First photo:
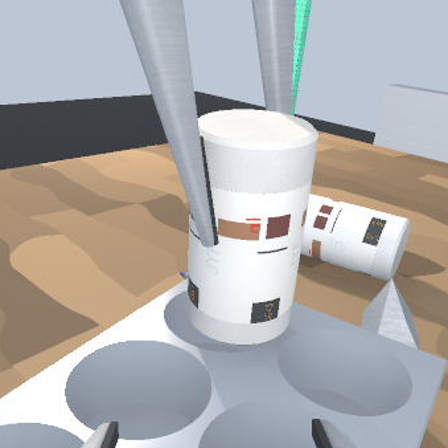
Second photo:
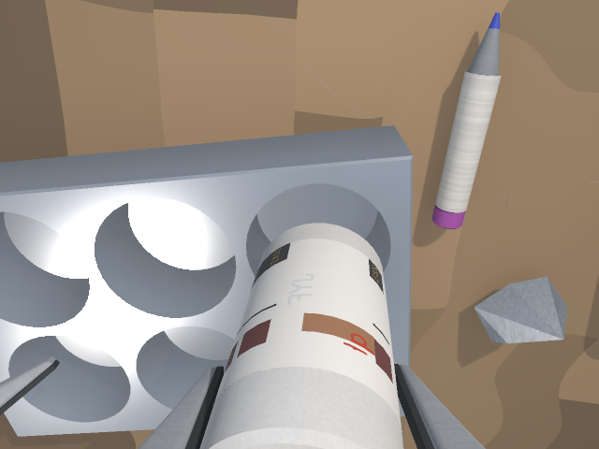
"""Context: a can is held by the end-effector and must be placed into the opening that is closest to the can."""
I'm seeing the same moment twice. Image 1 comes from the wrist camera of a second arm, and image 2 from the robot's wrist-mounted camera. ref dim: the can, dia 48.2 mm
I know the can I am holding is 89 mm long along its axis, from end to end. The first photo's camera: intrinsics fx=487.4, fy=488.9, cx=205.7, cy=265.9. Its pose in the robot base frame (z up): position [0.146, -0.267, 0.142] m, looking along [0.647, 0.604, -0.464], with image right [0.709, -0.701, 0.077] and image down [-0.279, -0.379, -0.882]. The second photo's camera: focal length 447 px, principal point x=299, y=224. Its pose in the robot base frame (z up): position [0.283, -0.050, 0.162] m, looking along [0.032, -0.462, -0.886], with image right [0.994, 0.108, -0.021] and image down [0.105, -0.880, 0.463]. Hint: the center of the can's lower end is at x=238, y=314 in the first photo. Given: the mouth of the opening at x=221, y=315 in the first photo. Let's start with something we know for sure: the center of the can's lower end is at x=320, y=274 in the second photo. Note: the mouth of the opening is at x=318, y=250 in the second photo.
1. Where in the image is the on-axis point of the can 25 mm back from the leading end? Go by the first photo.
x=242, y=269

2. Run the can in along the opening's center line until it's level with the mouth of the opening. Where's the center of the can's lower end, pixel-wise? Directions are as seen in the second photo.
x=320, y=268

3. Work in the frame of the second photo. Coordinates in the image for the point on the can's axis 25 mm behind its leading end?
x=316, y=316

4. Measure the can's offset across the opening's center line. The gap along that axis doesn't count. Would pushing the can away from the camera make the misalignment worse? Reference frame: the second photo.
Yes

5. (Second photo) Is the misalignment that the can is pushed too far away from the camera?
Yes

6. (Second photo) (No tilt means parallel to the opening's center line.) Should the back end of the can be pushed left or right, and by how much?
Right, 4.5°

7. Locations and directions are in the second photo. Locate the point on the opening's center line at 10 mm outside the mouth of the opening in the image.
x=318, y=264

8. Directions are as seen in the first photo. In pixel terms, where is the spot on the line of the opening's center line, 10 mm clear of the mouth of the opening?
x=223, y=298

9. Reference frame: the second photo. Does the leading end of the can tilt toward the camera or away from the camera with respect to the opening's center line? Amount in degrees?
0.3 degrees toward

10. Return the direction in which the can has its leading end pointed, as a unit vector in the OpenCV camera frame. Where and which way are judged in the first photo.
[-0.04, 0.85, 0.52]

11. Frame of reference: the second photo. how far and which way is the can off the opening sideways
0.7 mm right

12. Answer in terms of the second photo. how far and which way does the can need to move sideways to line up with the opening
0.7 mm left

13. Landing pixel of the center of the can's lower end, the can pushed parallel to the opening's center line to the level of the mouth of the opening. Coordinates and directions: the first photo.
x=237, y=322
